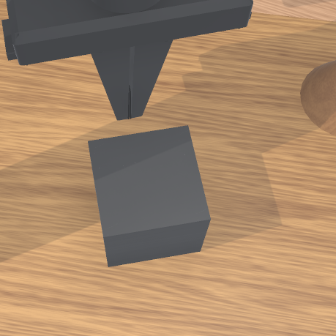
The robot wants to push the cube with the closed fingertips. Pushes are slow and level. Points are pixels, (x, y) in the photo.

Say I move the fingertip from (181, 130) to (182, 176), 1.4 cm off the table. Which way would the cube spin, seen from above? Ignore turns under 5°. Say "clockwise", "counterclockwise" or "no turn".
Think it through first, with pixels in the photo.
In the photo, it goes mostly down.
The center of mass is at (146, 198). Projected to the push's height, it's at (146, 208).
The push's line passes right of the center of mass.
Pushing down, right of the center of mass, turns it clockwise.
Answer: clockwise
